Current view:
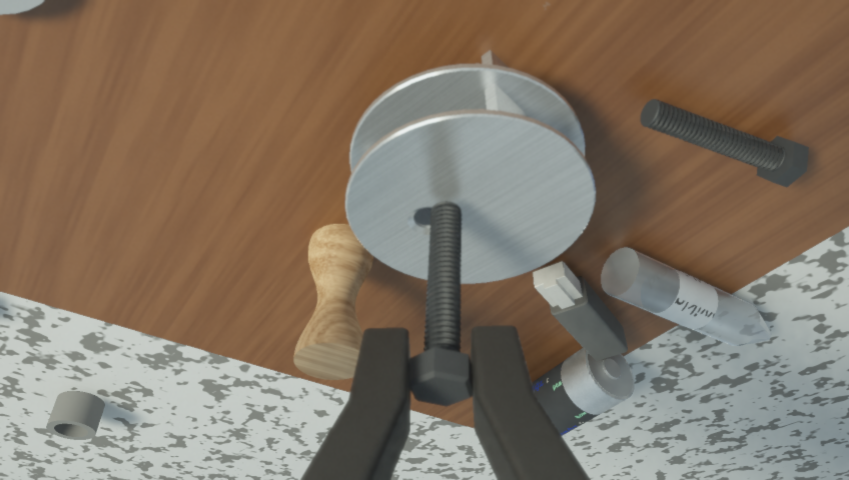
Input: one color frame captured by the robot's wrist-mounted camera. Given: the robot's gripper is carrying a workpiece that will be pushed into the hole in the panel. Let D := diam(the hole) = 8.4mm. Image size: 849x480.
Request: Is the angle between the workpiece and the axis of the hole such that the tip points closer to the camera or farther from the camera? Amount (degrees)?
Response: 1 deg farther

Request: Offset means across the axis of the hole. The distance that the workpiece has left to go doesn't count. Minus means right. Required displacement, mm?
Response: 4.4 mm

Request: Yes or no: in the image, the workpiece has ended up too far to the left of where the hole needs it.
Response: No

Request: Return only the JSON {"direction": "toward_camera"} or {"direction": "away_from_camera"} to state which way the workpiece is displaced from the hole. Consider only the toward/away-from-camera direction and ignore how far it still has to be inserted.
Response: {"direction": "toward_camera"}

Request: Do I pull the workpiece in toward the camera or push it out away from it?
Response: Push it out away from the camera, 7.5 mm.

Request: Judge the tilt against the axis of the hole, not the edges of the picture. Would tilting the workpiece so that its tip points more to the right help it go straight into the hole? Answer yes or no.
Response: no

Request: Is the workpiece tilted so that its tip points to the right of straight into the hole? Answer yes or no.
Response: yes

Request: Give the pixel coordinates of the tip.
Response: (446,211)

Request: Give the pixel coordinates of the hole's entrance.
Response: (429,221)

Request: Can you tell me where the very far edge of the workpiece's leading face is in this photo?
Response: (446,221)

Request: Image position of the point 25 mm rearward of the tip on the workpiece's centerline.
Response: (443,291)

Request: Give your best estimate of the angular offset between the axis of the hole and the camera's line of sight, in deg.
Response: 49

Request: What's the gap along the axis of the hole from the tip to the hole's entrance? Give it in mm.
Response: 3.4 mm

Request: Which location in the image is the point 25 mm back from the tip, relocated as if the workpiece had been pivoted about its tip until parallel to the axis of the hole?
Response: (449,292)

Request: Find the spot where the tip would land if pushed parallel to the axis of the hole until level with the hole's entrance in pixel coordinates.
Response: (446,201)
